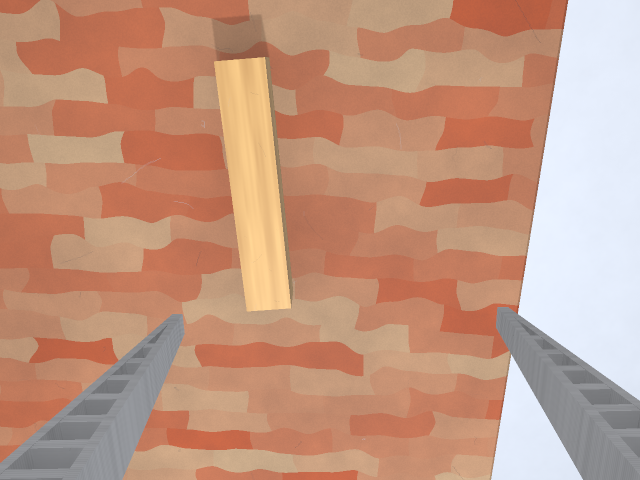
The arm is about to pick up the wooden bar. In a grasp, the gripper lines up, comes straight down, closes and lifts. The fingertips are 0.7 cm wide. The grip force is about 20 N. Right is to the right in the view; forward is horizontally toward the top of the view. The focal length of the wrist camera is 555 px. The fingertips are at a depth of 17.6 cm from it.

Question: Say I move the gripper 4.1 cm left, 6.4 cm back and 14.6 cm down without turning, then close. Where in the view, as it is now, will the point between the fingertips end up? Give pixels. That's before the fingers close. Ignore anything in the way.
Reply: (263, 308)

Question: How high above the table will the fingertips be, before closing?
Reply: 1.8 cm

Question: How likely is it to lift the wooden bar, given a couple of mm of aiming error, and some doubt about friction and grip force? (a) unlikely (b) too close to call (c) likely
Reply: b

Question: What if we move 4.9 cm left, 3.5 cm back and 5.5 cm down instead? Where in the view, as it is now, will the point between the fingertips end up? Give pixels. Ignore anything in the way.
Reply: (220, 337)

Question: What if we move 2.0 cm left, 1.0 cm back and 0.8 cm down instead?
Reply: (277, 335)

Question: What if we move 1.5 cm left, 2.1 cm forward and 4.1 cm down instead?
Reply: (296, 219)
